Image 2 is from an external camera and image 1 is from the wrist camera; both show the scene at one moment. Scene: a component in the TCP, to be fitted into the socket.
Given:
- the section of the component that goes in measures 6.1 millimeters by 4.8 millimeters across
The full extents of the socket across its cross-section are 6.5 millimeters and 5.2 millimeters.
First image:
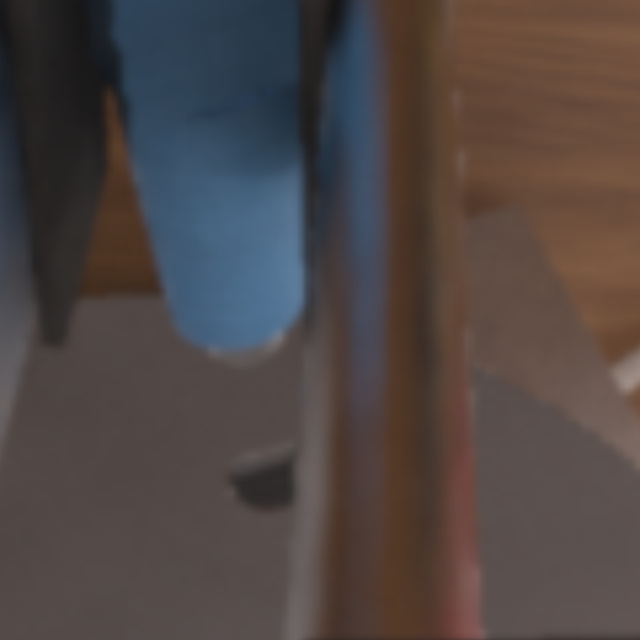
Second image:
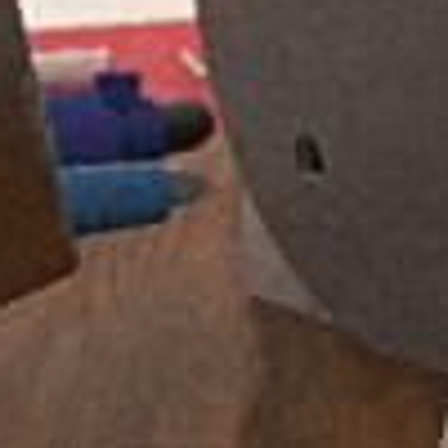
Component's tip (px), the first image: (244, 351)
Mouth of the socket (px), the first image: (268, 473)
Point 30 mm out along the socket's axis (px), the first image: (249, 252)
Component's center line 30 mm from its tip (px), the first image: (210, 97)
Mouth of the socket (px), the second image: (308, 161)
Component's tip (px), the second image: (201, 187)
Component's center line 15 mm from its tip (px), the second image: (97, 199)
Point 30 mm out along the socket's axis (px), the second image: (103, 190)
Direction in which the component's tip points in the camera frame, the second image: [0.90, -0.08, 0.42]
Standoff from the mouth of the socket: 16 mm
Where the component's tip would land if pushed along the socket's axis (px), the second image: (311, 171)
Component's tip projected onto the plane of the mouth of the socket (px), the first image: (255, 464)
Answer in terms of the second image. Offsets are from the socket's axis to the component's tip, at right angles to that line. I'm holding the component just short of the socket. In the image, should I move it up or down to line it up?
up
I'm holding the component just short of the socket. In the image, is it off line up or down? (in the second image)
down
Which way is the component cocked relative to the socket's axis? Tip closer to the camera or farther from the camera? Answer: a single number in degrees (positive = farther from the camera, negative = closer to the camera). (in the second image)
2
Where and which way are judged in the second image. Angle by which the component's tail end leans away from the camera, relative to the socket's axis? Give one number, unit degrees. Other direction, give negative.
-2
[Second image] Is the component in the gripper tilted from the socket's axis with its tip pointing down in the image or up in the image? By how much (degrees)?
Down, 1 degree
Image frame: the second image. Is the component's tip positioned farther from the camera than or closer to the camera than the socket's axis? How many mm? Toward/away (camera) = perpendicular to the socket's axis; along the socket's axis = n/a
0 mm
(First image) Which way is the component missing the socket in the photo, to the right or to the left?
It's missing it to the left.
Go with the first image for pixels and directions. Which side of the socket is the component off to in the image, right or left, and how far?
Left, 1 mm
